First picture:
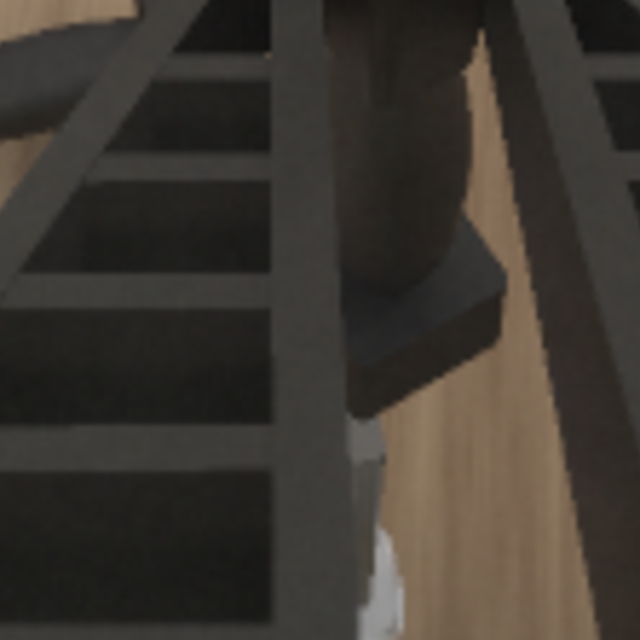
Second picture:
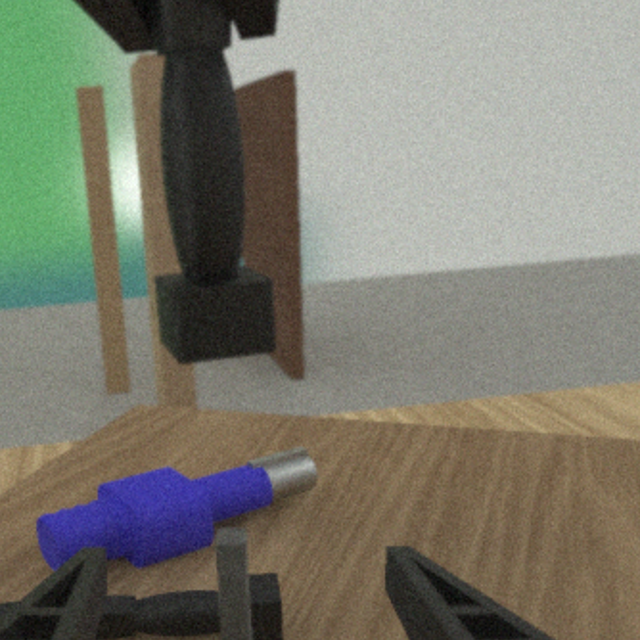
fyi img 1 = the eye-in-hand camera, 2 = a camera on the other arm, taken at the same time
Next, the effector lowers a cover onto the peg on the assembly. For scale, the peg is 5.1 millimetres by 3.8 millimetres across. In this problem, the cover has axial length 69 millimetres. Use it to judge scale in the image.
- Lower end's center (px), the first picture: (380, 304)
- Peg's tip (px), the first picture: (356, 428)
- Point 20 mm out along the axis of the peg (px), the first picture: (366, 302)
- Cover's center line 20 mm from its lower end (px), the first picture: (389, 150)
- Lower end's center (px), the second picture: (216, 347)
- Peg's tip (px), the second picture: (230, 536)
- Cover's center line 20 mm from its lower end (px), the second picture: (202, 172)
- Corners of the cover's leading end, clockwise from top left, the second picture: (159, 341), (248, 330), (278, 352), (178, 365)
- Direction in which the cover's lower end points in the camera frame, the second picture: [0.08, 0.95, 0.30]
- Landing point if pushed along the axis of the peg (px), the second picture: (228, 548)
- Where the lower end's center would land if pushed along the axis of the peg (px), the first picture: (364, 470)
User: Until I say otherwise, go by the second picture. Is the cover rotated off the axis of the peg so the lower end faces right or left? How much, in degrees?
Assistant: 1 deg right
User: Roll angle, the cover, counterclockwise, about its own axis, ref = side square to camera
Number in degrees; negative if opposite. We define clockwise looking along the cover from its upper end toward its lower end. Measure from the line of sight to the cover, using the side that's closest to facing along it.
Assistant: 12
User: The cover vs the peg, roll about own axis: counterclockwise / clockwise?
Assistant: Counterclockwise
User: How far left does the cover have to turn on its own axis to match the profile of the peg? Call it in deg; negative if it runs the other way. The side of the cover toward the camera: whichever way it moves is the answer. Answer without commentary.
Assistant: 19
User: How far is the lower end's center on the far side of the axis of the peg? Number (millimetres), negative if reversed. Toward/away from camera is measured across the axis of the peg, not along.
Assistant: -3.2
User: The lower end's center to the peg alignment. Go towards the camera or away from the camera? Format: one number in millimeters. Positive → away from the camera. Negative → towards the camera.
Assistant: 3.2
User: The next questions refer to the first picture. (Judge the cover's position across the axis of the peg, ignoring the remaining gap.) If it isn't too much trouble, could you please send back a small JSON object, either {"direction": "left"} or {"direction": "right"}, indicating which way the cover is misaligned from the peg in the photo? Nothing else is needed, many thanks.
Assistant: {"direction": "right"}
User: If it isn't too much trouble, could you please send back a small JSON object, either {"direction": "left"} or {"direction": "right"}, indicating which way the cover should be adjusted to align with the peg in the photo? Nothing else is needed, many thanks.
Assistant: {"direction": "left"}
